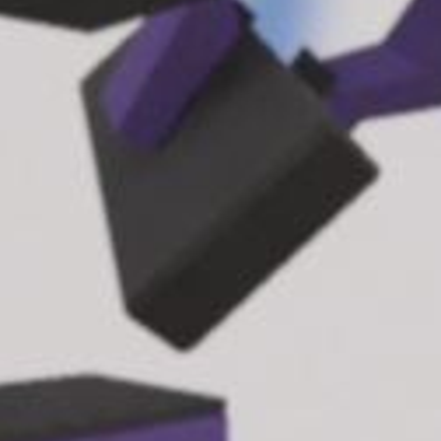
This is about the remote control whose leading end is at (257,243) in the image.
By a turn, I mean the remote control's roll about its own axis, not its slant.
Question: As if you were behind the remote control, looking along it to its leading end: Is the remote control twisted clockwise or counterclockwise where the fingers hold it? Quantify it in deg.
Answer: Counterclockwise, 11 deg

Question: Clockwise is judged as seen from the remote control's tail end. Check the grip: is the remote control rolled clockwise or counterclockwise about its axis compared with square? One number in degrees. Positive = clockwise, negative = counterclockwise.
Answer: -11

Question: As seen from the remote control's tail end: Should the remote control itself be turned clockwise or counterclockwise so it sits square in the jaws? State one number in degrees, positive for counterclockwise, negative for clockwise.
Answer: -11

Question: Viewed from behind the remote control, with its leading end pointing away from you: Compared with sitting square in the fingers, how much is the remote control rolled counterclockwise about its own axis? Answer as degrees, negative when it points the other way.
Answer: 11
